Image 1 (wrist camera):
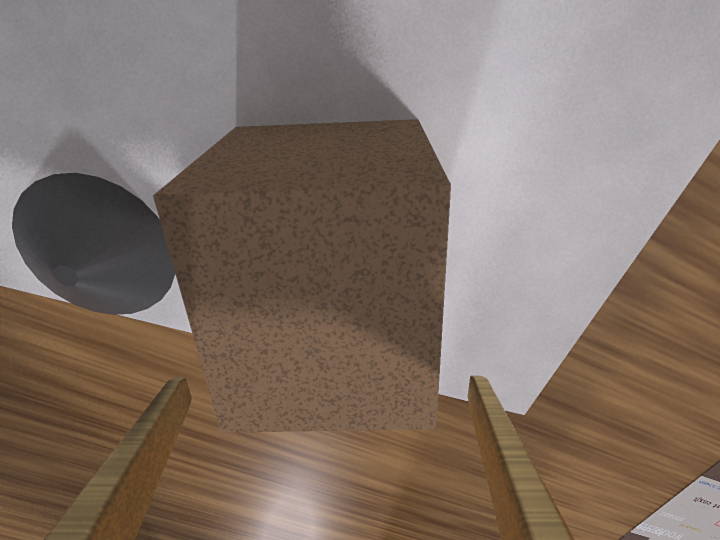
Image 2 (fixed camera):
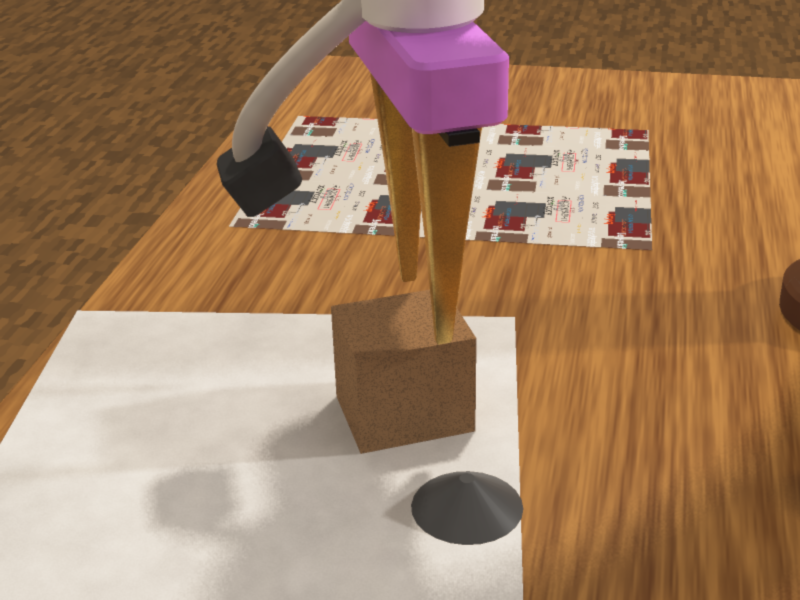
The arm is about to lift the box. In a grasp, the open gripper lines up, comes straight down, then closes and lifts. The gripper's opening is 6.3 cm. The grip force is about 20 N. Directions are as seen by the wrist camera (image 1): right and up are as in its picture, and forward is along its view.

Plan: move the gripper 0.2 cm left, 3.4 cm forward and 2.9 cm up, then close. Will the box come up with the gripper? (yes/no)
yes

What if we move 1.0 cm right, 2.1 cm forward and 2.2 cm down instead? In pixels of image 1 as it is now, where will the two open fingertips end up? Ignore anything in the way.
(256, 448) and (488, 447)
